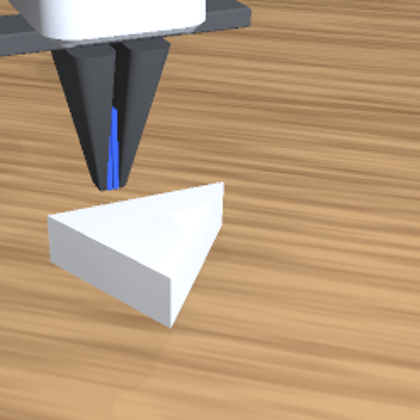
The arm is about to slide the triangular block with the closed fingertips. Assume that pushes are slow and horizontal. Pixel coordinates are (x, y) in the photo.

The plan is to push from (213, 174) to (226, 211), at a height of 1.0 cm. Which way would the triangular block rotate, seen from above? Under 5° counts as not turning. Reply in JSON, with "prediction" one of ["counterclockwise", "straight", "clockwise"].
{"prediction": "clockwise"}
